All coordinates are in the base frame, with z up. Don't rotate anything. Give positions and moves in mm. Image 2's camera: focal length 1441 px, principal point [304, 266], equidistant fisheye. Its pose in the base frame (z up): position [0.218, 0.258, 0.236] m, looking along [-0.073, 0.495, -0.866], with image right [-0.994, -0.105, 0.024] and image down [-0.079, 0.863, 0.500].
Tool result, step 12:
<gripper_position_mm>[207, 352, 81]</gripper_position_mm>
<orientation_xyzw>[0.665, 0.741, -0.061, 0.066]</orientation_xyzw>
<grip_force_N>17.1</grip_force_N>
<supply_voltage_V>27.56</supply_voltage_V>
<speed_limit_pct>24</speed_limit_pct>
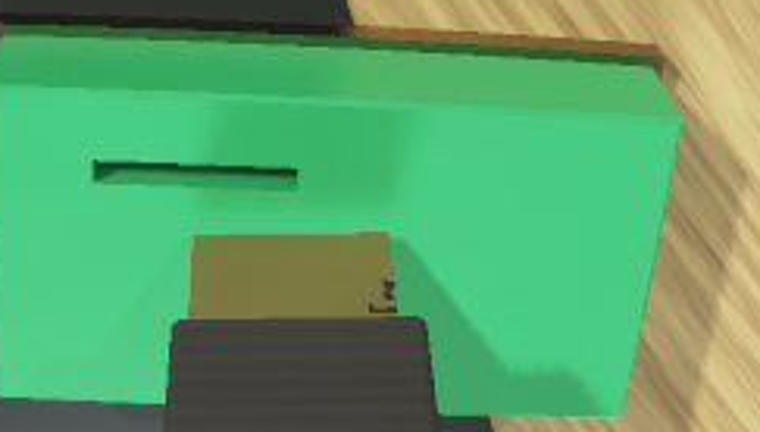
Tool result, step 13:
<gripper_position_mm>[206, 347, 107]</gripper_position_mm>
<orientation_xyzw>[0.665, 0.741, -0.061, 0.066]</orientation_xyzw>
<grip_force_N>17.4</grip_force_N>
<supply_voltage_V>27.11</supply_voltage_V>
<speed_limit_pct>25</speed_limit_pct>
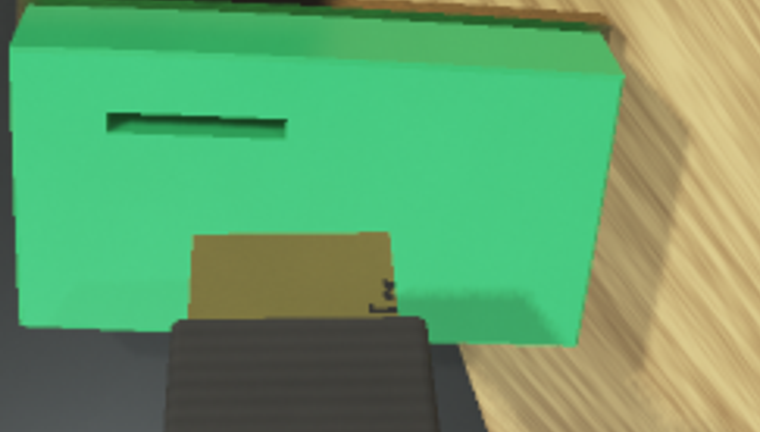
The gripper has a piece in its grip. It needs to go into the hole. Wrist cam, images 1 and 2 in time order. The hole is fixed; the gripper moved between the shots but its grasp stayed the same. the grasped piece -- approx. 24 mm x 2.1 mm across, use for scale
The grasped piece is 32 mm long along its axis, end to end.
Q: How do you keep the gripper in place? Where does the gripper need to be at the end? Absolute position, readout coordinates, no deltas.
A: [206, 347, 107]
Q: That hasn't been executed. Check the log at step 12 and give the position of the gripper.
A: [207, 352, 81]
